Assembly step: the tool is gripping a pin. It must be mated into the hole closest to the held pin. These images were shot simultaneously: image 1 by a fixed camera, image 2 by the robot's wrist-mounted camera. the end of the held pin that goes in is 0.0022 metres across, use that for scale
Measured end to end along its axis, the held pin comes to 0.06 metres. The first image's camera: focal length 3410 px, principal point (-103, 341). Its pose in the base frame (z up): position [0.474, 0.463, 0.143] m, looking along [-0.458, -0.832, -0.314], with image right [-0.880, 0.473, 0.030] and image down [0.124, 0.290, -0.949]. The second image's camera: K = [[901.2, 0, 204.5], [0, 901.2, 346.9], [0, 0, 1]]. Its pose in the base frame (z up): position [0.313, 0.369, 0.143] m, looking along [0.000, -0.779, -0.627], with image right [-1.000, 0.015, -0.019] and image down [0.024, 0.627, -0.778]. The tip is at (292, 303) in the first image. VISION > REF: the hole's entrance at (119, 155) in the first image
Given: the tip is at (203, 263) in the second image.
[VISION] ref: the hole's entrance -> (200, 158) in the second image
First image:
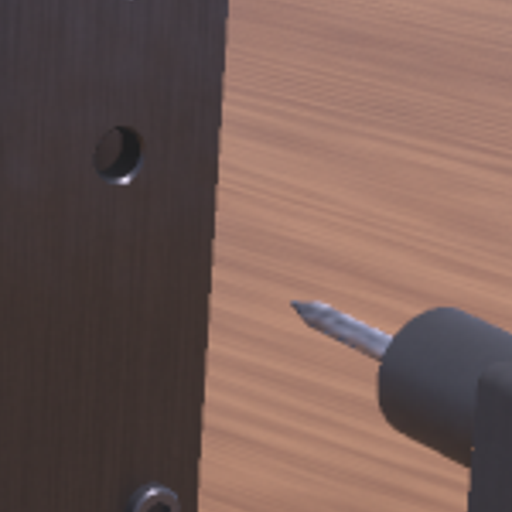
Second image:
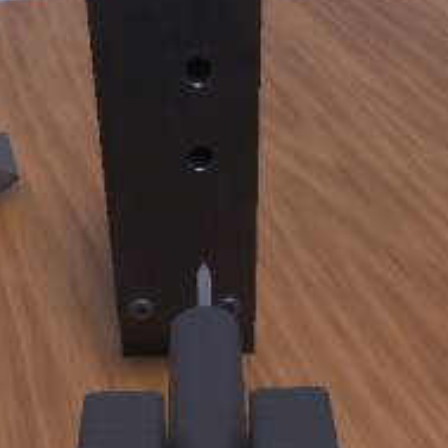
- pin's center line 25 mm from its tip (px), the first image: (474, 393)
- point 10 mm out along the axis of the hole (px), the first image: (179, 183)
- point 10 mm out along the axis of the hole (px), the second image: (201, 183)
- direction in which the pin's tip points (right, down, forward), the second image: [-0.01, -0.63, 0.78]
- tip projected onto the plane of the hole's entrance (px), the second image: (201, 185)
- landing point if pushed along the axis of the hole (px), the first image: (117, 216)
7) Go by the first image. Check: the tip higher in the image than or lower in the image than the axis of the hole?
lower
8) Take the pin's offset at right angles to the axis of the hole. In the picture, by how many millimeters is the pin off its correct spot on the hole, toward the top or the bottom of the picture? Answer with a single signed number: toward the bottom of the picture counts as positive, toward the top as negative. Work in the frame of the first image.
+5.1 mm
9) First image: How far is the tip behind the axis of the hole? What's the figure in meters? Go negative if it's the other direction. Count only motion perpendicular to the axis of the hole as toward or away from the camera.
0.0027
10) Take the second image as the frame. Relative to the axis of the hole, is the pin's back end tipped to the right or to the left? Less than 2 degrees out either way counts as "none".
none
